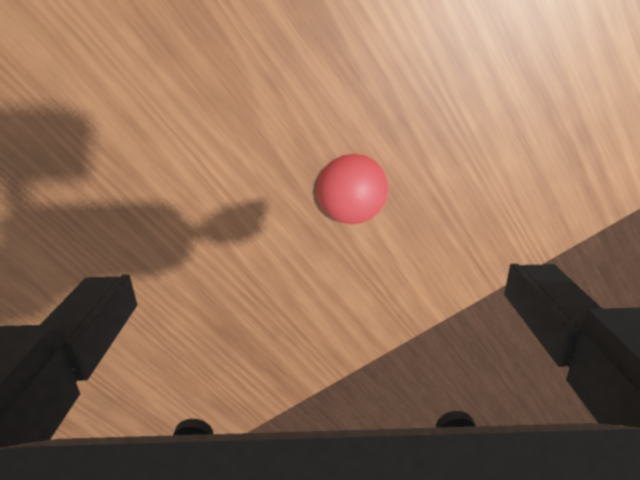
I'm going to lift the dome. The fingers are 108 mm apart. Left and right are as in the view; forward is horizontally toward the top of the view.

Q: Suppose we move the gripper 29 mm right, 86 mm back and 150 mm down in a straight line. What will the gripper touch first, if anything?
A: Nothing
